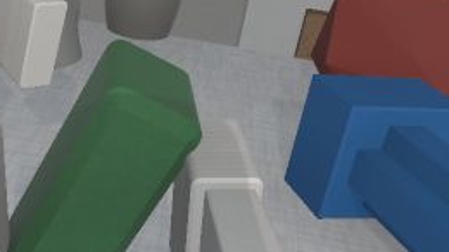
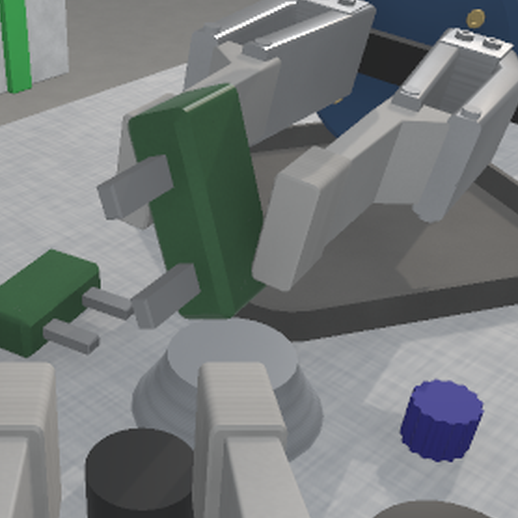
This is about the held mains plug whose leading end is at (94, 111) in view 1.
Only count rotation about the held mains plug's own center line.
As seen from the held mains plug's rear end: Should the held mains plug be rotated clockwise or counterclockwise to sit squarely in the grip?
Counterclockwise
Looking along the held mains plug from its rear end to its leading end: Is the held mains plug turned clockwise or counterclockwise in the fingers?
Clockwise
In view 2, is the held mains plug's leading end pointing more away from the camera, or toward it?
Toward
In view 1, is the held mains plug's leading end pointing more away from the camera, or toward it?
Away
